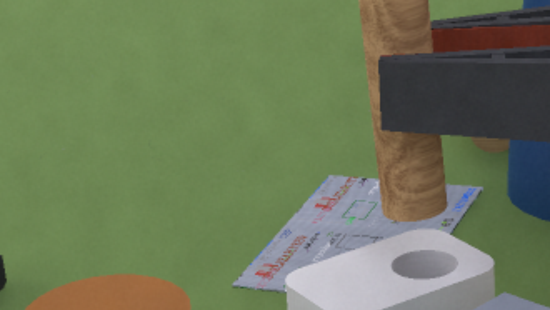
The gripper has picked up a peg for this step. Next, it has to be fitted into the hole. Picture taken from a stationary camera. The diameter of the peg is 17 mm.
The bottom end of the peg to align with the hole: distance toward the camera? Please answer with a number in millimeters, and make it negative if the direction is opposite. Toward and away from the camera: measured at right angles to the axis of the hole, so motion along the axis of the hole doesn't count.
-0.7
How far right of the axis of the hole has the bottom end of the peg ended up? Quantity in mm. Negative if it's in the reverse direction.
-2.0
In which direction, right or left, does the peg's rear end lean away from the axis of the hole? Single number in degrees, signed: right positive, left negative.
-3
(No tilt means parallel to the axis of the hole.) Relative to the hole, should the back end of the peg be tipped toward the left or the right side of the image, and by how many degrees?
Toward the right side, 3 degrees
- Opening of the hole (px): (424, 264)
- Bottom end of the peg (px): (414, 208)
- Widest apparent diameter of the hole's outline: 67 px
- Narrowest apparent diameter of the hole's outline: 29 px
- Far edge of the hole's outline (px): (423, 250)
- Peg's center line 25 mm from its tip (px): (405, 119)
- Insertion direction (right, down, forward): [0.12, 0.86, 0.49]
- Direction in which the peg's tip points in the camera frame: [0.18, 0.87, 0.47]
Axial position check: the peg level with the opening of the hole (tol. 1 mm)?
No
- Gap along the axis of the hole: 17.0 mm
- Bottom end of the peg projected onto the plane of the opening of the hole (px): (416, 265)
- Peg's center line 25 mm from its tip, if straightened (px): (411, 119)
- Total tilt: 4°
